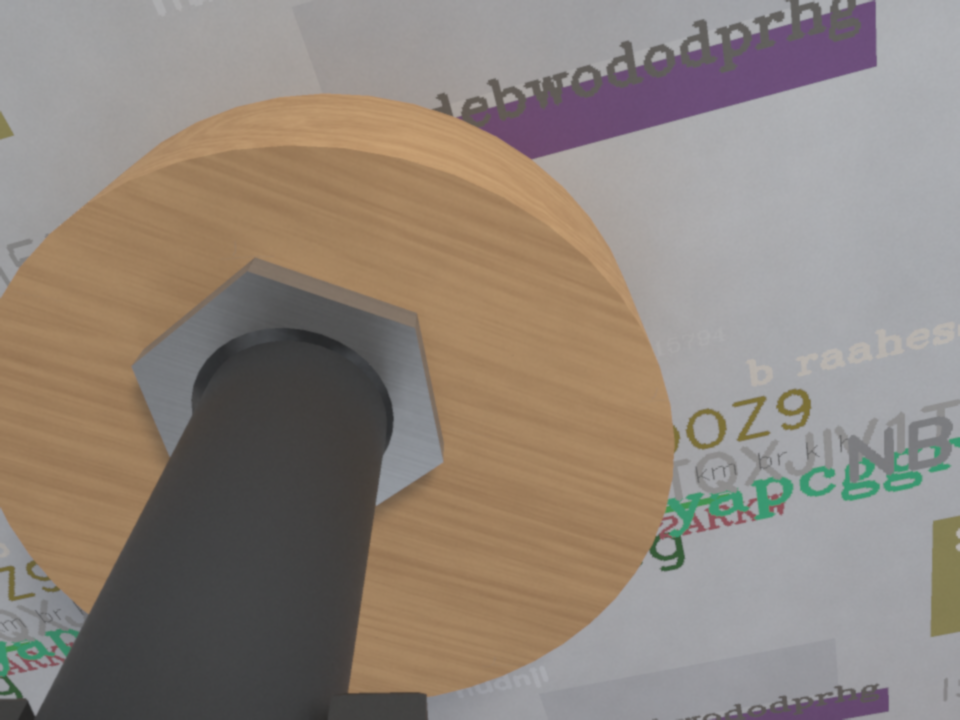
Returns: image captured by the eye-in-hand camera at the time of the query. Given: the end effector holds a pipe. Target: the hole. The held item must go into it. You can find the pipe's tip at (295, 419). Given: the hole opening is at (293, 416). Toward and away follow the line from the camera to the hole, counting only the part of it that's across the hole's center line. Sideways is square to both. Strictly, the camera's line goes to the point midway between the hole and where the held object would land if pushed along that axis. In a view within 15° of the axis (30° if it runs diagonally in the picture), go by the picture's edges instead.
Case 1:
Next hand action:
It's lined up and straight, so slide it straight in.
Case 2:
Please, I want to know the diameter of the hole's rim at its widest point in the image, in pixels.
204 px
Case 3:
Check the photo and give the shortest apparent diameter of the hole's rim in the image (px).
163 px
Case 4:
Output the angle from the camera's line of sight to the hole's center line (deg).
36 deg
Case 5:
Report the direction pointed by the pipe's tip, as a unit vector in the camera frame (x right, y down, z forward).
[-0.01, -0.51, 0.86]
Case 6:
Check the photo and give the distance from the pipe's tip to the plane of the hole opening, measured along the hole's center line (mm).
1.7 mm
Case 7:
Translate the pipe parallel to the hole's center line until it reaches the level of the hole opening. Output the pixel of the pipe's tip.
(297, 415)
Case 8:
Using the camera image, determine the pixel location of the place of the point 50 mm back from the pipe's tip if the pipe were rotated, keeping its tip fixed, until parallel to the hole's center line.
(238, 600)
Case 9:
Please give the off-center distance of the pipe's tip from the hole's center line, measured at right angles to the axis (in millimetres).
0.9 mm
